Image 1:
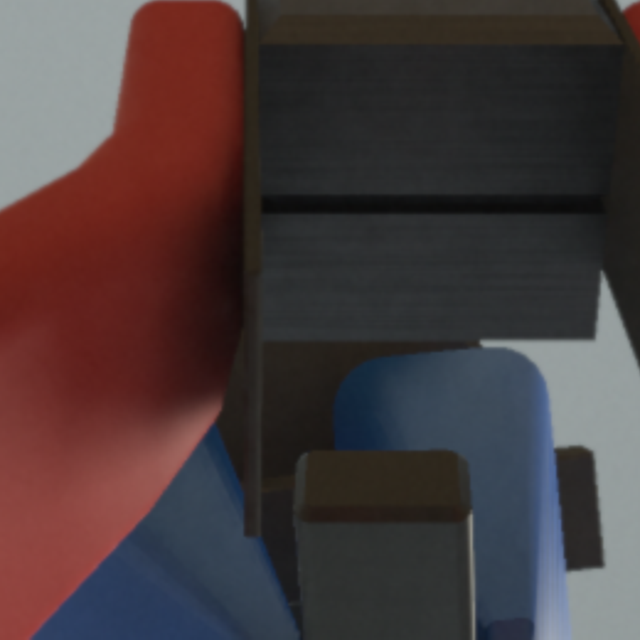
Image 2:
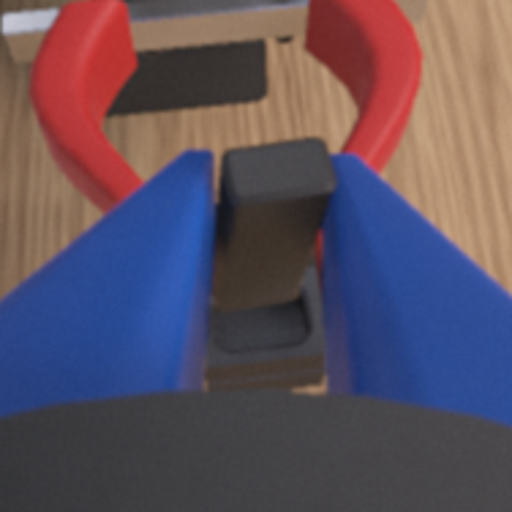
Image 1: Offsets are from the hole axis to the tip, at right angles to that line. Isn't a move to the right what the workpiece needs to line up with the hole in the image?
Yes
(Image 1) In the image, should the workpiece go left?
No
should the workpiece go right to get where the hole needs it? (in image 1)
yes
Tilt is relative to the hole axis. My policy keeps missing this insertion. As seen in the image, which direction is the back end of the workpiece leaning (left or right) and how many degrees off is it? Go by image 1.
Right, 4 degrees
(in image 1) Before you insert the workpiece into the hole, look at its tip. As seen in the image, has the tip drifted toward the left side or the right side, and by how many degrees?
The left side, 4 degrees
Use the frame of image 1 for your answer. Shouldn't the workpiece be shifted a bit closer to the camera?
Yes
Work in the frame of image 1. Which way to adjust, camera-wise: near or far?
Near.
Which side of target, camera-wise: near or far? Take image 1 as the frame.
Far.
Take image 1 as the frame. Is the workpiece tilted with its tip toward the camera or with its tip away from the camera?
It's tilted 3° with its tip toward the camera.
